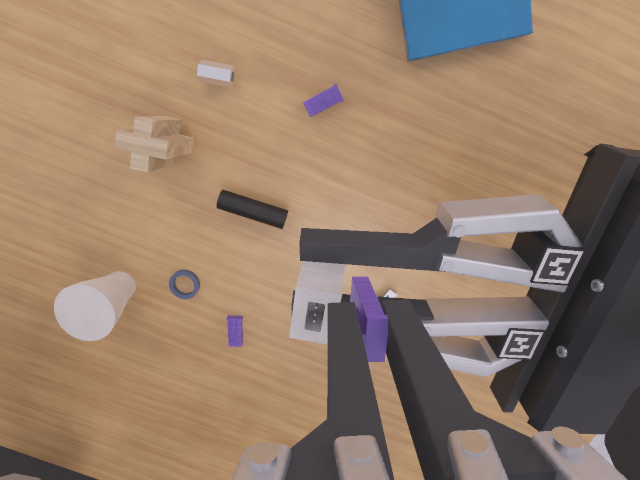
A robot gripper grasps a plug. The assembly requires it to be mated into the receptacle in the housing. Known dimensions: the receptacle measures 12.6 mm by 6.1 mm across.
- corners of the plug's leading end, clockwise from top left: (351, 276), (368, 276), (365, 308), (349, 308)
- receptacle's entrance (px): (314, 317)
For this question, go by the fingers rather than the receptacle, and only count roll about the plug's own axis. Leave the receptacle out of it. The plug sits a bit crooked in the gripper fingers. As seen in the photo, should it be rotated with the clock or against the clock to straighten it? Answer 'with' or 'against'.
against
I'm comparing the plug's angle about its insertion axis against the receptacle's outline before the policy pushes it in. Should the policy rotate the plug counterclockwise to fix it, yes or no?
No.
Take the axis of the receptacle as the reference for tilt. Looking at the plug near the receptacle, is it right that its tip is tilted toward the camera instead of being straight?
No
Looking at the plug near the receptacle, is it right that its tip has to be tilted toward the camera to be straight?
Yes
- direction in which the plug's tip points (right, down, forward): [-0.09, -0.35, 0.93]
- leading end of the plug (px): (358, 292)
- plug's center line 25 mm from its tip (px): (374, 335)
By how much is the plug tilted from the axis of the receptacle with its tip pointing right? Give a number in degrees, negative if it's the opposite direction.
-10
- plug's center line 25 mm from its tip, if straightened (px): (356, 343)
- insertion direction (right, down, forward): [0.10, -0.45, 0.89]
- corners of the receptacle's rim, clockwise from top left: (308, 301), (325, 304), (320, 332), (304, 329)
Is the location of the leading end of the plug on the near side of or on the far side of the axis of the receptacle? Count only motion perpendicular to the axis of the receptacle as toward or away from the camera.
near side
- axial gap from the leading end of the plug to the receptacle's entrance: 3 mm
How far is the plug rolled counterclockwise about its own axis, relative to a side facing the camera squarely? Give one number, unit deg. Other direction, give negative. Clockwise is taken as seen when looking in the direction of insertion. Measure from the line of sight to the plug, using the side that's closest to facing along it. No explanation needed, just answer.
-22
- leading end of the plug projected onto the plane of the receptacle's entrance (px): (358, 288)
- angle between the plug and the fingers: 4°
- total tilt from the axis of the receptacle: 13°
